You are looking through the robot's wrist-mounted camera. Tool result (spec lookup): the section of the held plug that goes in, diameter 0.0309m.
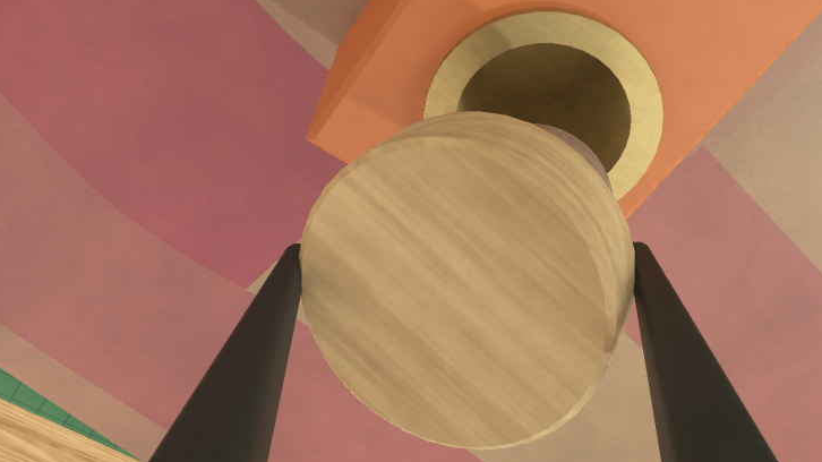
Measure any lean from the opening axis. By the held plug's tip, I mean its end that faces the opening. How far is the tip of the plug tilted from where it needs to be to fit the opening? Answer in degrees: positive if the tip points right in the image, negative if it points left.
+16°
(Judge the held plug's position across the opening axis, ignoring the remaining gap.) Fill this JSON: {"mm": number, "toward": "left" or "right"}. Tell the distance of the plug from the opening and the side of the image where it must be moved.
{"mm": 2.1, "toward": "right"}
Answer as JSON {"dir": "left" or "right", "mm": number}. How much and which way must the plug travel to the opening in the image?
{"dir": "right", "mm": 2.1}
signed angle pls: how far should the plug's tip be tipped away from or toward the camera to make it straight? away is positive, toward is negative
-14°
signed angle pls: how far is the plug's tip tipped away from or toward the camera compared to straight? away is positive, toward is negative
+14°
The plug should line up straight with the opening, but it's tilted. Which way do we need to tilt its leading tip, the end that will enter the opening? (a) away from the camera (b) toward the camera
b
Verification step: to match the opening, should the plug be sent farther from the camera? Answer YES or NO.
NO
